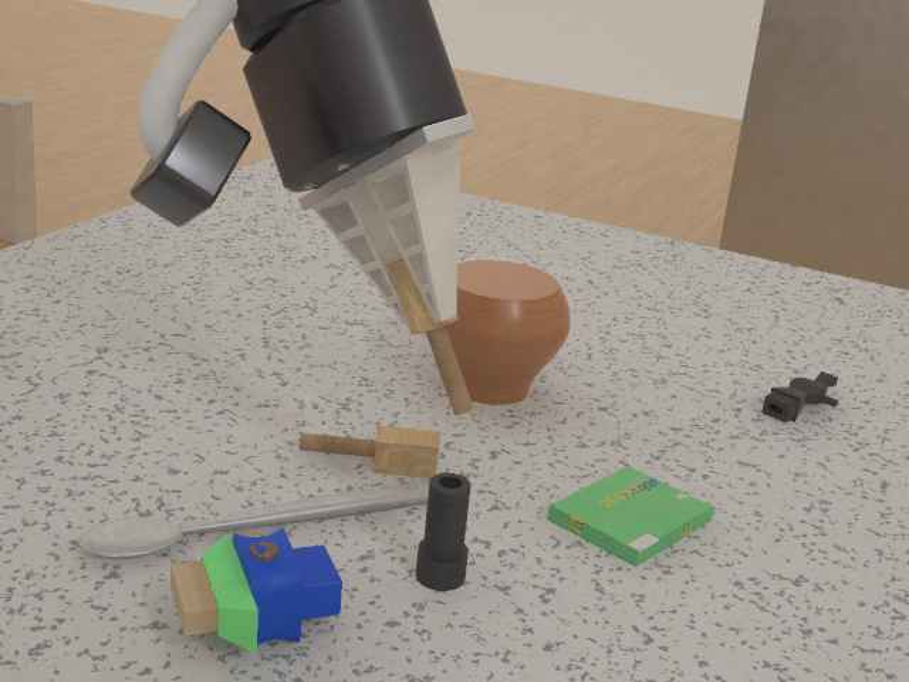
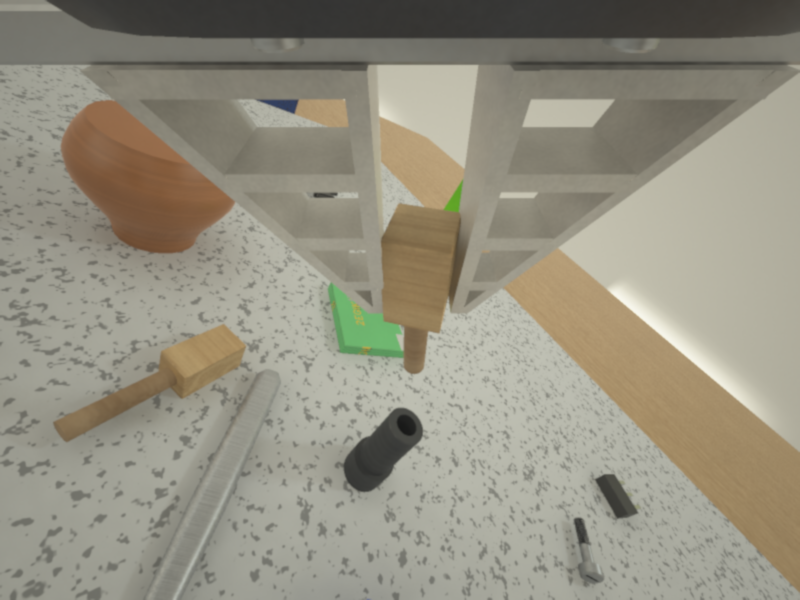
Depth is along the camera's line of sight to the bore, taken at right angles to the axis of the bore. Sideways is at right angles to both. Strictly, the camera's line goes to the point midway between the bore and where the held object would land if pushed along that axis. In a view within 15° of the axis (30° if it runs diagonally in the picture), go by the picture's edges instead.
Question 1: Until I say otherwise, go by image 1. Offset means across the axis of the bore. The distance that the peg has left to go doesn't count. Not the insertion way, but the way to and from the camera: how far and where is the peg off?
13.6 mm too far from the camera
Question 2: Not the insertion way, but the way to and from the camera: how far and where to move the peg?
13.6 mm closer to the camera
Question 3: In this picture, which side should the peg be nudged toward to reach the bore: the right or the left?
It should be nudged toward the left.
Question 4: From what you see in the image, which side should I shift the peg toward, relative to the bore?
The left
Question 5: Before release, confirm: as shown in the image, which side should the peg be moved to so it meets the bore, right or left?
Left
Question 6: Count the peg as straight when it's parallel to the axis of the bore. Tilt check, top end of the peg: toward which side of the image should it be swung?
Right
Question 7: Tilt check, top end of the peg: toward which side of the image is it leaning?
Left
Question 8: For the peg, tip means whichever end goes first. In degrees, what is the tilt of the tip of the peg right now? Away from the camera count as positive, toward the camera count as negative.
-18°
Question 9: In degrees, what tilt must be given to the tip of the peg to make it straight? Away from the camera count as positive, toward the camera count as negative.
+18°
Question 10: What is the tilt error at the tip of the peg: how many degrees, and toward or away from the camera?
18° toward the camera
